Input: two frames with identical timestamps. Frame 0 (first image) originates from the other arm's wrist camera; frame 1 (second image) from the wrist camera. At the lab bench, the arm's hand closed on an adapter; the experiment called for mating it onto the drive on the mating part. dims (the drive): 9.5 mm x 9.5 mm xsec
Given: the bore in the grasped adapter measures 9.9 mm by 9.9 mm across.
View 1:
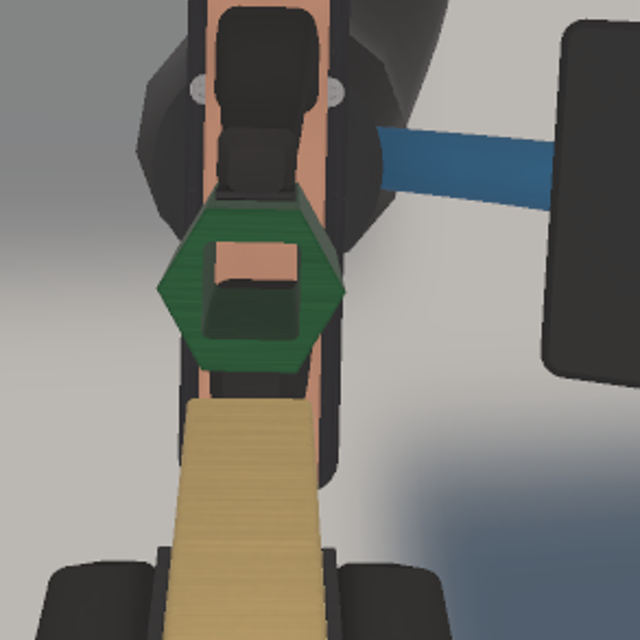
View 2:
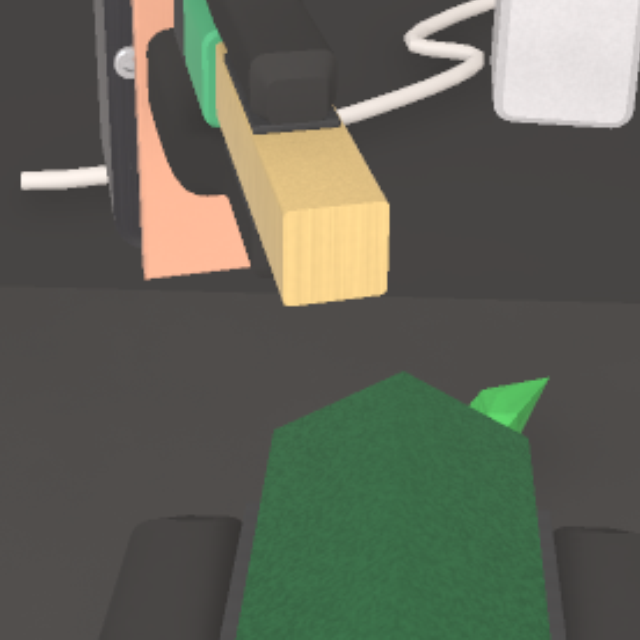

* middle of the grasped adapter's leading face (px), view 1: (251, 291)
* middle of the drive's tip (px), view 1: (248, 451)
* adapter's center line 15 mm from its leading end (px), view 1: (254, 264)
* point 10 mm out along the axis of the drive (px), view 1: (250, 380)
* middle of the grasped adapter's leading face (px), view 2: (399, 492)
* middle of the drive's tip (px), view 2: (336, 254)
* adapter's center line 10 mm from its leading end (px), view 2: (395, 603)
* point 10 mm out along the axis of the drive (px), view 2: (364, 315)
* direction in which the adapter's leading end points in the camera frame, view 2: [0.00, -0.33, 0.94]
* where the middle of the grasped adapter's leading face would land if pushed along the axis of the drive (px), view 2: (304, 258)
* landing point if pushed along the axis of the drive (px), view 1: (246, 483)

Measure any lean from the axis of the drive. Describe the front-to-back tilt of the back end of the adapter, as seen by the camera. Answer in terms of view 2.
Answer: Leaning toward the camera

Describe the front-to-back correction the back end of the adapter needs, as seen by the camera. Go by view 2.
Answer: Leaning away from the camera

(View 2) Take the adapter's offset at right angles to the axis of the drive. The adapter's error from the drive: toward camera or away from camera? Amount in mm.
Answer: Toward camera, 0.9 mm.

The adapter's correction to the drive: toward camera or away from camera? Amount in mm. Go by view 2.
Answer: Away from camera, 0.9 mm.

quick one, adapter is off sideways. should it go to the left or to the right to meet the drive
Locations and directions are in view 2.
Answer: to the right

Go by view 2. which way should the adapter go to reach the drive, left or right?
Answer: right

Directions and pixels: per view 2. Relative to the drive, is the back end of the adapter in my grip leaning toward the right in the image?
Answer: No

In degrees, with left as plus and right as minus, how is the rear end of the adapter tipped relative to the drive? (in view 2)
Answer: +15.3°

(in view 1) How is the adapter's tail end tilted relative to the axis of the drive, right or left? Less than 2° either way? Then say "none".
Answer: none

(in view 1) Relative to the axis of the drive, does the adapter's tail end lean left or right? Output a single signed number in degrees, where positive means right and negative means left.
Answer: 1.2
